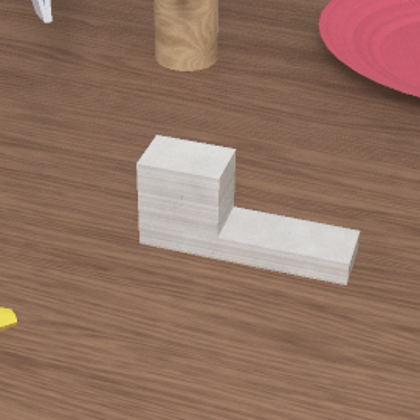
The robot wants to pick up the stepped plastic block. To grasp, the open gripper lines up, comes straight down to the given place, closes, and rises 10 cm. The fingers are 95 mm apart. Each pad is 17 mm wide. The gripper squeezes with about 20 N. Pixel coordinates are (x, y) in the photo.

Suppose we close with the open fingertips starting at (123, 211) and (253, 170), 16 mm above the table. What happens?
It slips out as the fingers close.
